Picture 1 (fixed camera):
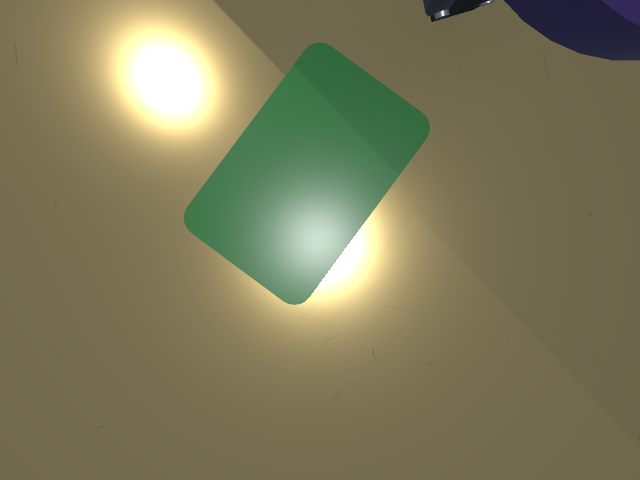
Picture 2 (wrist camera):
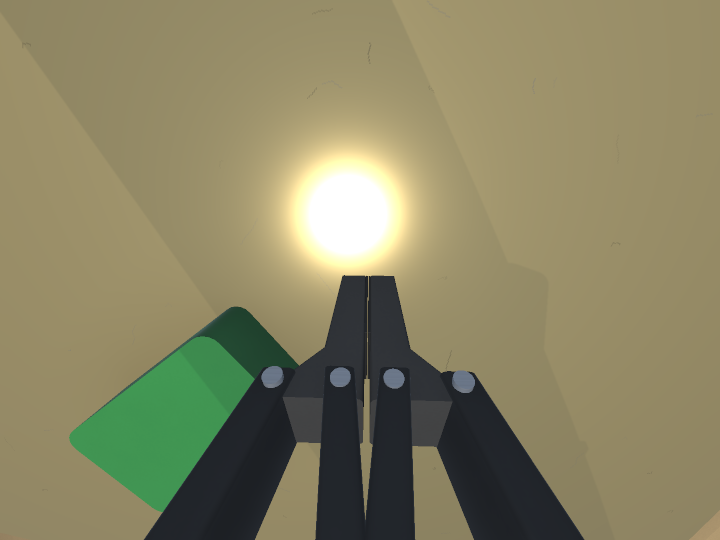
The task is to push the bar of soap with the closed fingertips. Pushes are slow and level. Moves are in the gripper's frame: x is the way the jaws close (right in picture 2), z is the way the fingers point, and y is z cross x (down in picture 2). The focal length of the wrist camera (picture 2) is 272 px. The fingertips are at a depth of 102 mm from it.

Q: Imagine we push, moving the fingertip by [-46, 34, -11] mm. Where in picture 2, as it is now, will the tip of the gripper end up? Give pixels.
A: [256, 376]

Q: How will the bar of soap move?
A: It slides along with almost no turn.

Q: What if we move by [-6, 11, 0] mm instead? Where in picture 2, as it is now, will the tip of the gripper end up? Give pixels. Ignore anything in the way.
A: [352, 320]

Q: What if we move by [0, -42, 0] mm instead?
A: [369, 186]
